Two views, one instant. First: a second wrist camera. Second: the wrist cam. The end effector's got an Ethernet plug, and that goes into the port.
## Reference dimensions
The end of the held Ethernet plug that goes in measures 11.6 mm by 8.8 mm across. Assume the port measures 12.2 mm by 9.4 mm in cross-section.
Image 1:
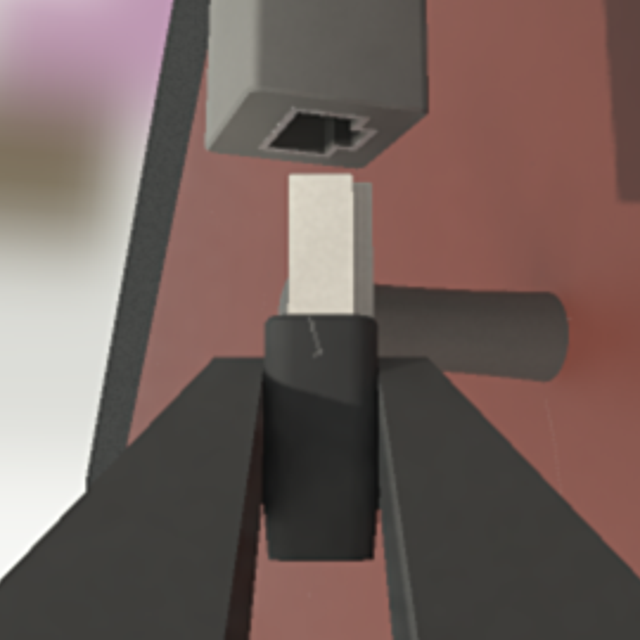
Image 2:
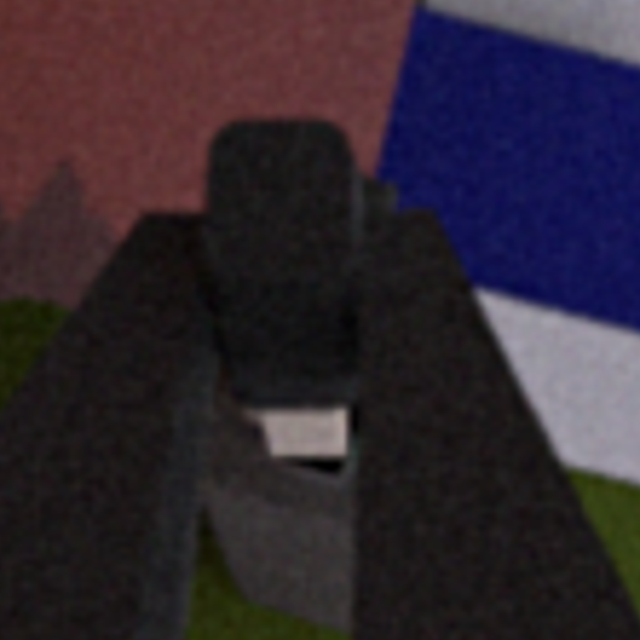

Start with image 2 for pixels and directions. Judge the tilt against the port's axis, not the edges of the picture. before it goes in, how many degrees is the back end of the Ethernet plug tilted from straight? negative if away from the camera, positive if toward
-2°

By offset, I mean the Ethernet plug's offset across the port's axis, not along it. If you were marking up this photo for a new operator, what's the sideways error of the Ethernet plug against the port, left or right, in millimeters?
Left, 1.2 mm

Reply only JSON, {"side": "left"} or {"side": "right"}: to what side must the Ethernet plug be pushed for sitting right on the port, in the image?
{"side": "right"}

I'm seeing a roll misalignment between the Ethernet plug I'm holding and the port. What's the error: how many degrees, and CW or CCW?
19° CCW

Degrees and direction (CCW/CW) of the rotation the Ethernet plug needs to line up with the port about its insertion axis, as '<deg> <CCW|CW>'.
19 CW

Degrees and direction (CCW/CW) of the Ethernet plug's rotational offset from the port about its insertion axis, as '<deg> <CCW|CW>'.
19 CCW
